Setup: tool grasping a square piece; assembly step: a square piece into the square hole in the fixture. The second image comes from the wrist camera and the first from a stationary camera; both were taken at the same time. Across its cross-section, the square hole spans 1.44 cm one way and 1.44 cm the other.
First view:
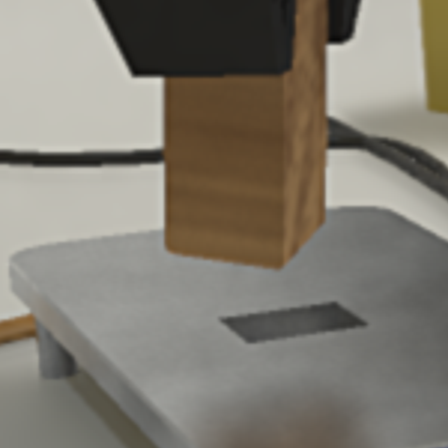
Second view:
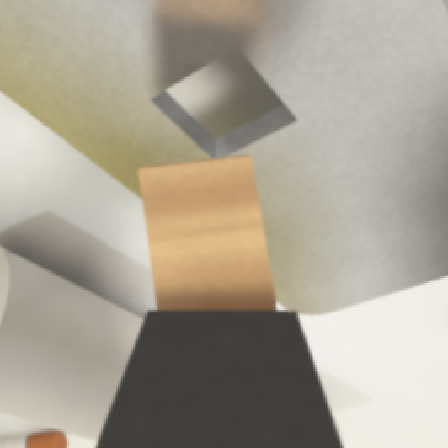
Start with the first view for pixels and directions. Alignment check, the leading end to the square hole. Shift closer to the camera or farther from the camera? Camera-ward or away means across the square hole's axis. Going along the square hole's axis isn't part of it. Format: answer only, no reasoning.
farther

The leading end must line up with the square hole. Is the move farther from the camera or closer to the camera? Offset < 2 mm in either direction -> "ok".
ok

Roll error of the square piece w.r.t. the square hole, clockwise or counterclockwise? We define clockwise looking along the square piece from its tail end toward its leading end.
clockwise

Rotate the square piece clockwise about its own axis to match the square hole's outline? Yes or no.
no

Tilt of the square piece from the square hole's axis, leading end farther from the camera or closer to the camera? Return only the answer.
farther

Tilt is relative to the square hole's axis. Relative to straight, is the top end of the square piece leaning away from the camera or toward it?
It leans 13 degrees toward the camera.

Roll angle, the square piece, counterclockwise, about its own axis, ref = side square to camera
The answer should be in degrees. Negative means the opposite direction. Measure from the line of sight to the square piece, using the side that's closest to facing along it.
-21

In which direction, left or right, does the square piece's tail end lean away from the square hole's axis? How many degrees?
4° right

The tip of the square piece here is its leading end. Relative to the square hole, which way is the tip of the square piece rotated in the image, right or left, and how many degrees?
Left, 4 degrees
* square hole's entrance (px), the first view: [293, 322]
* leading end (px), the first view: [246, 241]
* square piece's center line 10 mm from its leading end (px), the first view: [246, 162]
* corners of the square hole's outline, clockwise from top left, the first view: [217, 318], [335, 301], [370, 325], [248, 343]
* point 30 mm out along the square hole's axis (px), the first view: [272, 71]
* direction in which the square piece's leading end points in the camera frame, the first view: [-0.09, 0.92, 0.38]
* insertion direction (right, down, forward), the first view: [0.03, 0.98, 0.20]
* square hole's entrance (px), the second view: [225, 110]
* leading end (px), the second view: [196, 185]
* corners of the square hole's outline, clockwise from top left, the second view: [149, 99], [237, 47], [298, 120], [215, 161]
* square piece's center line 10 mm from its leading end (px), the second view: [206, 255]
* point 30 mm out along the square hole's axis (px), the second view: [223, 305]
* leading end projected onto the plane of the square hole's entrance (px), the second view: [198, 124]
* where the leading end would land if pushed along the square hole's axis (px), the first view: [254, 327]
